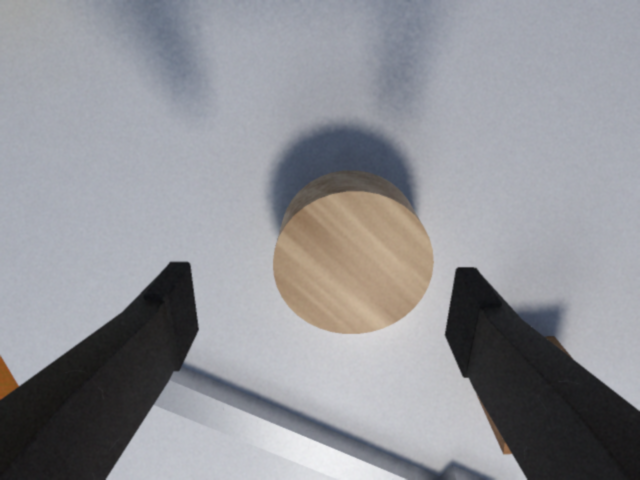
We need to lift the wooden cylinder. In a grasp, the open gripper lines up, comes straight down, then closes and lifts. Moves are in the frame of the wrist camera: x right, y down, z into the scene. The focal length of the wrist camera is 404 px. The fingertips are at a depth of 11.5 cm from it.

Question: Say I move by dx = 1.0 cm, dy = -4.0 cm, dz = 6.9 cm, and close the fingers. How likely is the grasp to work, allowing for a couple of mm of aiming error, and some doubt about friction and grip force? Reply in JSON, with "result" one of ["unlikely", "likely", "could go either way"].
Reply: {"result": "could go either way"}

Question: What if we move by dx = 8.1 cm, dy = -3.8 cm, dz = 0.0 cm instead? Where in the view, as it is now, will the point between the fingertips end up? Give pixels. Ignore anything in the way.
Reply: (608, 166)

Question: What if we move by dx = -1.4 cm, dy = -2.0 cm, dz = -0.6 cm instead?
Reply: (268, 227)

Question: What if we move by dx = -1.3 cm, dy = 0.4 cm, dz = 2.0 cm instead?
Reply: (281, 302)
